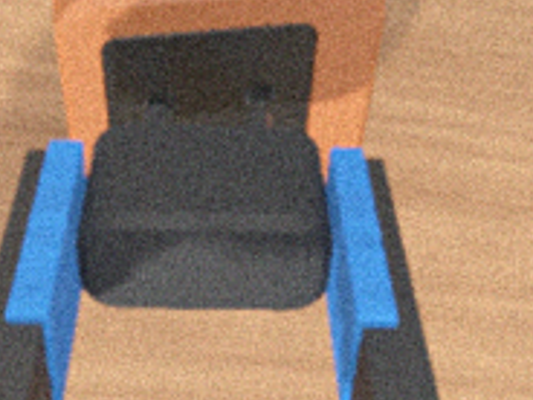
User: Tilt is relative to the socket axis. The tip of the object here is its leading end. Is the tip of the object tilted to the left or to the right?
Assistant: The tip is tilted to the right.
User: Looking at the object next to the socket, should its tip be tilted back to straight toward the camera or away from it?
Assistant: Its tip should be tilted back toward the camera.
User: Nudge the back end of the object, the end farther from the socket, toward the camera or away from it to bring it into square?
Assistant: Away from it
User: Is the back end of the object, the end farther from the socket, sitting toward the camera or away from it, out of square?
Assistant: Toward the camera
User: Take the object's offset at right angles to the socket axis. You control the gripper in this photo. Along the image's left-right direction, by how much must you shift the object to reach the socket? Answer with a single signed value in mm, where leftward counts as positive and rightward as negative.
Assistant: -1.2 mm
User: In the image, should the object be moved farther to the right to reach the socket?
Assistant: Yes
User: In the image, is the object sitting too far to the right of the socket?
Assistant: No
